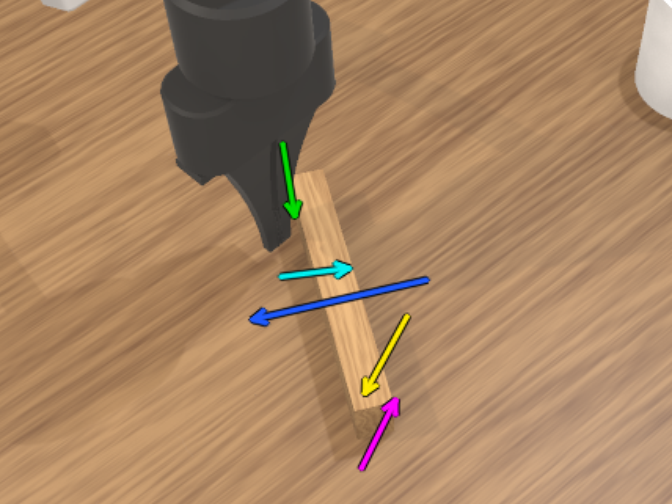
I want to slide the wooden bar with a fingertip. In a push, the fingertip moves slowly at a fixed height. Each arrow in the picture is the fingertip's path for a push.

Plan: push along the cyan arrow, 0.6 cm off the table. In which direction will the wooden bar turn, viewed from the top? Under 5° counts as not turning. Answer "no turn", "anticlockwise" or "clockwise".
clockwise
